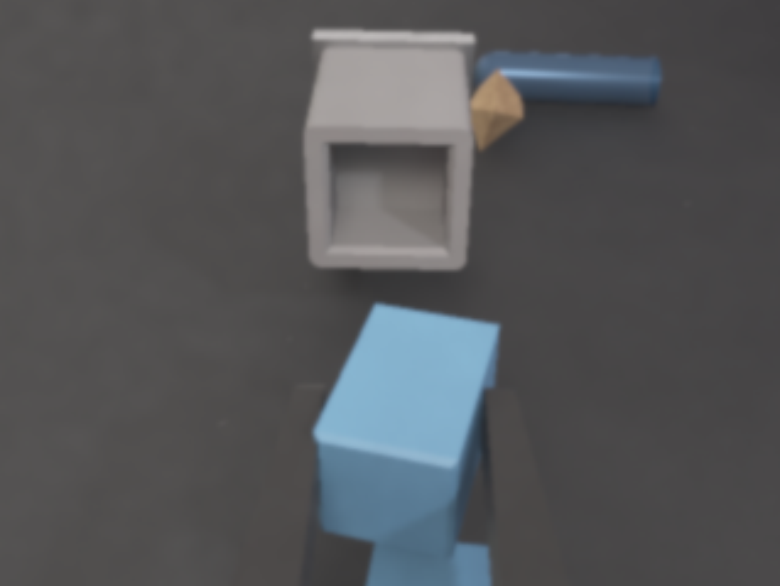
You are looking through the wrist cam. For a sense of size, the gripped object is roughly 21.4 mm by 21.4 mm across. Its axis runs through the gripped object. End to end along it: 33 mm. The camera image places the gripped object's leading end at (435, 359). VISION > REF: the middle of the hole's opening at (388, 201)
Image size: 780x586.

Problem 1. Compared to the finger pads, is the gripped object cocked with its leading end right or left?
Right
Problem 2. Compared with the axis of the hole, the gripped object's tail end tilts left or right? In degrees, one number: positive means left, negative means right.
14.3
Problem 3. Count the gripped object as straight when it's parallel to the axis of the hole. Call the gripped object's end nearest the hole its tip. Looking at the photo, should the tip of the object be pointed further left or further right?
It should be pointed further left.
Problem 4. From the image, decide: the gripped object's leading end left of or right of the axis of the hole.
Right
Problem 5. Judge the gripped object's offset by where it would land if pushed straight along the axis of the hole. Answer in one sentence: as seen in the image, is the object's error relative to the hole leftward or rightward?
Its error is rightward.
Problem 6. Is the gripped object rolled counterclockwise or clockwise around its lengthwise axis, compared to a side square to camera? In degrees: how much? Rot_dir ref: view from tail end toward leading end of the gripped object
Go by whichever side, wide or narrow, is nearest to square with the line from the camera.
Counterclockwise, 13.6 deg
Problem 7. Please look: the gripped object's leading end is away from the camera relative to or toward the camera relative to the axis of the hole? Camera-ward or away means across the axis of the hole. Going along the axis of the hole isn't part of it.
Away
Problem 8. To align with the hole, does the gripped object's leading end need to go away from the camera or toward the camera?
Toward
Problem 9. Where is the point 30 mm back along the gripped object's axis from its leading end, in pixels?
(389, 484)
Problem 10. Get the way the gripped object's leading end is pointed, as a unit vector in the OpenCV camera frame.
[0.24, -0.55, 0.80]
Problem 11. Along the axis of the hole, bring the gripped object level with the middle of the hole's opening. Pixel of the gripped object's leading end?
(432, 225)
